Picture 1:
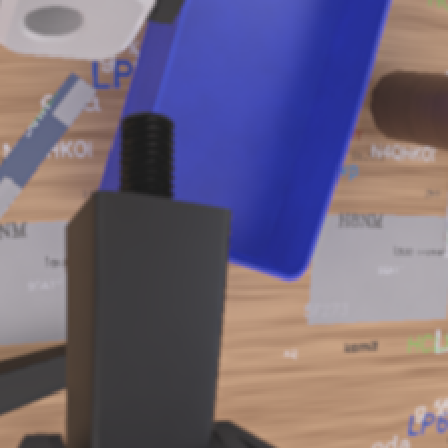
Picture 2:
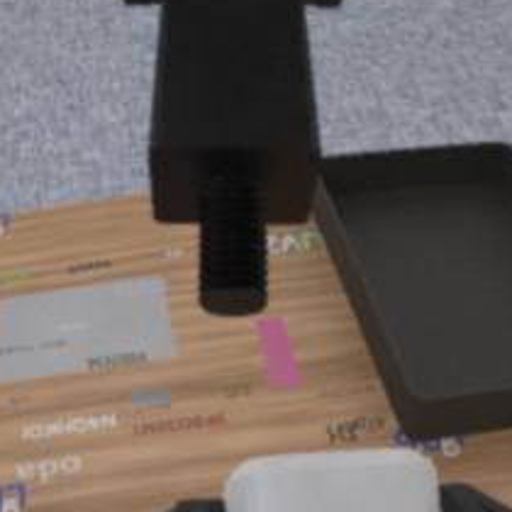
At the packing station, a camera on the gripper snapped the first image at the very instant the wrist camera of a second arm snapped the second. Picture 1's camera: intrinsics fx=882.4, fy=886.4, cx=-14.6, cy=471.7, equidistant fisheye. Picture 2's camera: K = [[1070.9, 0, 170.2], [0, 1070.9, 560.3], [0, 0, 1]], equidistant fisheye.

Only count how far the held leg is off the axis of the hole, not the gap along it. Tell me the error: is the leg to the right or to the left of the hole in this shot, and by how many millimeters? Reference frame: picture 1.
To the right, 15.6 millimeters

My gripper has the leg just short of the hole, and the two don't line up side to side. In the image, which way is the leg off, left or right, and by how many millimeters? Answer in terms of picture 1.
Right, 15.6 mm

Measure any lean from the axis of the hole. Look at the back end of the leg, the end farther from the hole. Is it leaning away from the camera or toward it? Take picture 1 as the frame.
Away

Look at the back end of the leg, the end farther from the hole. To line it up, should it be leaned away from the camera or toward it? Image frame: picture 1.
Toward it

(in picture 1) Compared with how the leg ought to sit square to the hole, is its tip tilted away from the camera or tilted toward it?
Toward it

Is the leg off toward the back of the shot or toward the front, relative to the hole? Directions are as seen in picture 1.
Toward the front

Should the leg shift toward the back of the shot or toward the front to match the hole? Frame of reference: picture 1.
Toward the back

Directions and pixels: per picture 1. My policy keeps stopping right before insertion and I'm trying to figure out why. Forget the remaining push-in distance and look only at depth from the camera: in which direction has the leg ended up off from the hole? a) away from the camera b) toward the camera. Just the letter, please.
b

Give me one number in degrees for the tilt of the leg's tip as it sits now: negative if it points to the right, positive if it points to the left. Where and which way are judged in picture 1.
-5°
